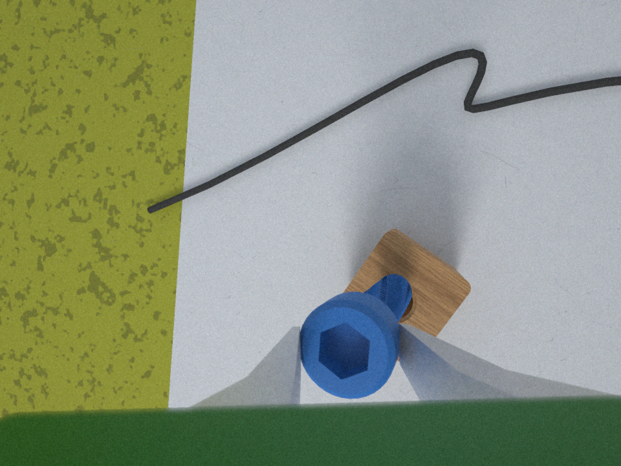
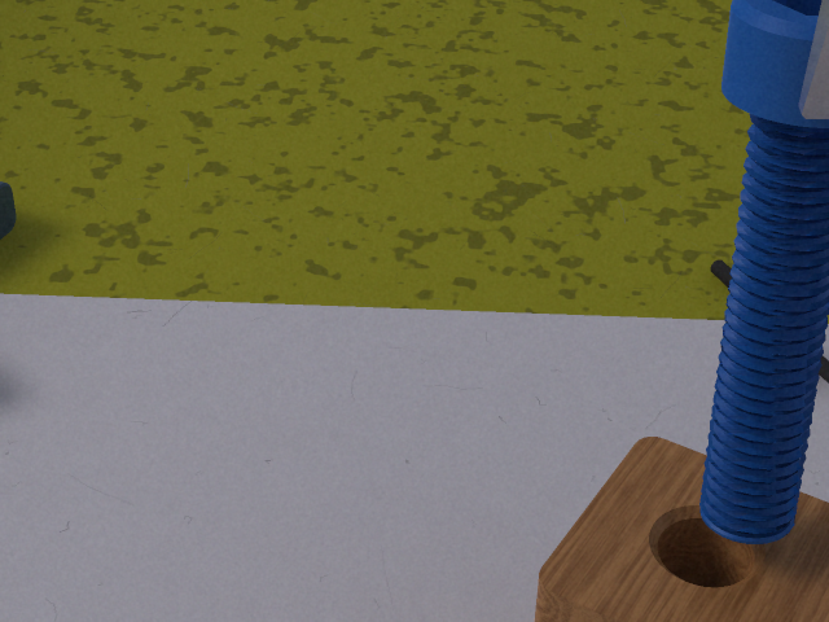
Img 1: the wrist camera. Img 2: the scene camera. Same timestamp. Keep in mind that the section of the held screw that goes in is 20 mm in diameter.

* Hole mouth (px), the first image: (394, 301)
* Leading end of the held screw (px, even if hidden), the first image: (394, 291)
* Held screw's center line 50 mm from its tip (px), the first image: (378, 310)
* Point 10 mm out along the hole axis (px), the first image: (394, 305)
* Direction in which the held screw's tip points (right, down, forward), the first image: [0.32, -0.03, 0.95]
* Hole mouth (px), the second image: (707, 545)
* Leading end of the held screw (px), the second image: (746, 517)
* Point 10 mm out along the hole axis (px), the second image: (713, 510)
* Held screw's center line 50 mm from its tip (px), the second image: (777, 309)
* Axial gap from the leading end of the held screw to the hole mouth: 8 mm
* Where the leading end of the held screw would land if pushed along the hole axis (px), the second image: (740, 544)
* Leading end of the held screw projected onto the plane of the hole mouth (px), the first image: (394, 289)

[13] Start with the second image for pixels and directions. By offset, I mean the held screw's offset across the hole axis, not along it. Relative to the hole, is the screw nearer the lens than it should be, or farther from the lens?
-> Farther

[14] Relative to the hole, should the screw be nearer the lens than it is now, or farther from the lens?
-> Nearer

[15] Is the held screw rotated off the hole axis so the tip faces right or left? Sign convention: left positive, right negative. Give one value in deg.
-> -2

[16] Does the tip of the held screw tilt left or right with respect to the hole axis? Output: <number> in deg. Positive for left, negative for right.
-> -2

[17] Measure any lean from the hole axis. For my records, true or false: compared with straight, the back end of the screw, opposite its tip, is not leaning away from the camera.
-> False
